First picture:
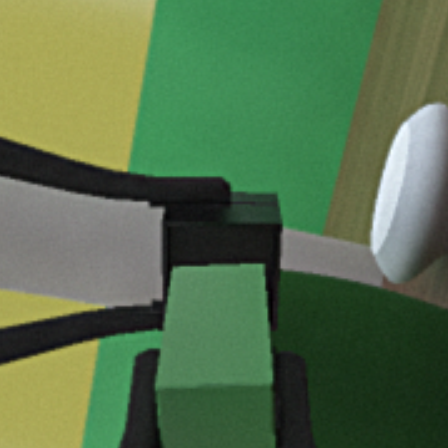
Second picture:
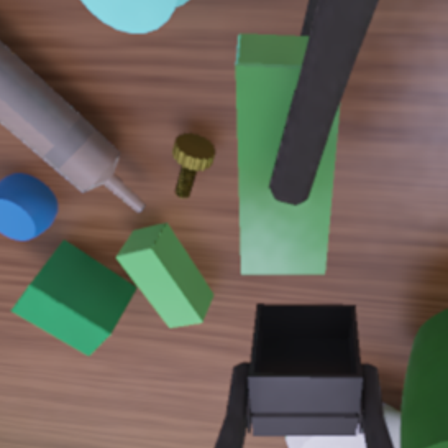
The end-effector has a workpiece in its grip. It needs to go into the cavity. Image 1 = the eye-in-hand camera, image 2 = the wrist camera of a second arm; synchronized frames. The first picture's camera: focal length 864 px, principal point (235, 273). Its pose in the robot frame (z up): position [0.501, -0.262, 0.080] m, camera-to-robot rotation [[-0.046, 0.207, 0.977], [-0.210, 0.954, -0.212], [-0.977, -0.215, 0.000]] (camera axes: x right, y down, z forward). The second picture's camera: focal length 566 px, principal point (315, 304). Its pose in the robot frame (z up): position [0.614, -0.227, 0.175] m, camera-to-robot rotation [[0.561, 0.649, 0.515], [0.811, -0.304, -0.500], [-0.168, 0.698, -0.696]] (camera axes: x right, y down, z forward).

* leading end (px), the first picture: (220, 304)
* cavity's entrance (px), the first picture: (221, 277)
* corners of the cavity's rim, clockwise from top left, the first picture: (167, 226), (276, 228), (272, 326), (167, 324)
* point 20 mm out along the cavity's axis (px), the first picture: (220, 315)
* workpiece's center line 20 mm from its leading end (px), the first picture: (219, 357)
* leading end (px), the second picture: (282, 251)
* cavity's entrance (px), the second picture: (305, 338)
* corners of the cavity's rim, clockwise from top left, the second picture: (260, 306), (351, 307), (357, 374), (253, 373)
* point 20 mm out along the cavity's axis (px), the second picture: (306, 273)
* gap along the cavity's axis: 26.1 mm
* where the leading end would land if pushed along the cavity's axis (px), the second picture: (284, 337)
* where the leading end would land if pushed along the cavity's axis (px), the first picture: (221, 255)
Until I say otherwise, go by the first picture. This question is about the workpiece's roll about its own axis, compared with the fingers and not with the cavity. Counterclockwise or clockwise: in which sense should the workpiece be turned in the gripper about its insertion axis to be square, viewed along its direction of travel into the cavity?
Clockwise
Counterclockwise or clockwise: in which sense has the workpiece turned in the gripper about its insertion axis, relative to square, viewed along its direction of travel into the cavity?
Counterclockwise
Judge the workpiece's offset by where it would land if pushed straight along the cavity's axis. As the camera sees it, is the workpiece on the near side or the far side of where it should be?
the near side
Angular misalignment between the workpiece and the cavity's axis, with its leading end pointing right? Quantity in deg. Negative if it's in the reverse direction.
0
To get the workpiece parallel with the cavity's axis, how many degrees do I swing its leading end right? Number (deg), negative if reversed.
0
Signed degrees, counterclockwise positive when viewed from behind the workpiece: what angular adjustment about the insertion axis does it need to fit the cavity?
-4
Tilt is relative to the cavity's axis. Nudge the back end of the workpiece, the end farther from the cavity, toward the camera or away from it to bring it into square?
Toward the camera
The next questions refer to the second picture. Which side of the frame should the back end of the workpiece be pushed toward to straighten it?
Left
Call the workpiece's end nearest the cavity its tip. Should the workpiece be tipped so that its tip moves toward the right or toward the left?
Its tip should move toward the right.
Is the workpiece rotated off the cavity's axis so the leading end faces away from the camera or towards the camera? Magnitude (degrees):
0 deg
